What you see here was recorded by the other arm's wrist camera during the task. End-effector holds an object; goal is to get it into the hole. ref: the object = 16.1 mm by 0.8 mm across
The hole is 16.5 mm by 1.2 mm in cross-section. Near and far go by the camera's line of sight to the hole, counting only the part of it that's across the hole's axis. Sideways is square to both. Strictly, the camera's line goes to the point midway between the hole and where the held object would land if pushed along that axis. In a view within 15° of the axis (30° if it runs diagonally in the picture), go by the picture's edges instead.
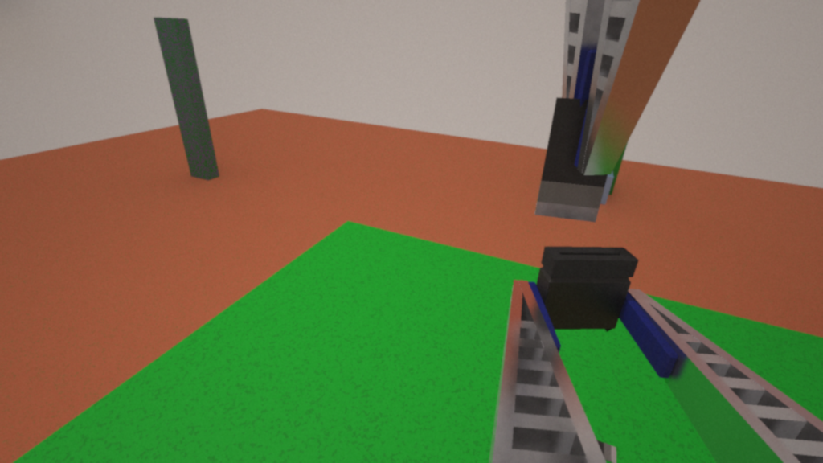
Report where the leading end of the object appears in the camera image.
(564,217)
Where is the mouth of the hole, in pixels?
(590,253)
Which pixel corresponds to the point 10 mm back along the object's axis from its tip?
(572,183)
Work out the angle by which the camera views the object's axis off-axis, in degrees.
70°
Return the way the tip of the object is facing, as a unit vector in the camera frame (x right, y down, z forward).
[-0.04, 0.91, 0.41]
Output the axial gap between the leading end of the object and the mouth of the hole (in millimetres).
5.9 mm
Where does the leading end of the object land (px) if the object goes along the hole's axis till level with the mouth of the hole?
(560,236)
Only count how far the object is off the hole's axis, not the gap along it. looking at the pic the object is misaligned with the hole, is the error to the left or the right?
to the left
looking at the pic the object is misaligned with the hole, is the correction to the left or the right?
to the right
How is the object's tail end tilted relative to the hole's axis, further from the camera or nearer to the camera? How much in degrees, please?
further, 1°
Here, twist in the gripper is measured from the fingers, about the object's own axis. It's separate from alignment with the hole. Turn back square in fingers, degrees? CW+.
-17°
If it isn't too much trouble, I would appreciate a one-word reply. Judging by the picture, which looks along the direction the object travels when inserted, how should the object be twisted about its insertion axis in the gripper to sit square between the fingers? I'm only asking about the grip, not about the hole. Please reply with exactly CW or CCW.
CCW
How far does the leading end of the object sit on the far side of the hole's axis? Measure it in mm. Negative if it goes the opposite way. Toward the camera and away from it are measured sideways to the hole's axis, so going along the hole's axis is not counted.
6.0
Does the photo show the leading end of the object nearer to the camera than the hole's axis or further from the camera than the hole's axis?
further
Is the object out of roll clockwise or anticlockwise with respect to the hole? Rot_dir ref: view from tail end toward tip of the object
clockwise
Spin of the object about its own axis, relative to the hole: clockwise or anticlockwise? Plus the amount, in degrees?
clockwise, 17°
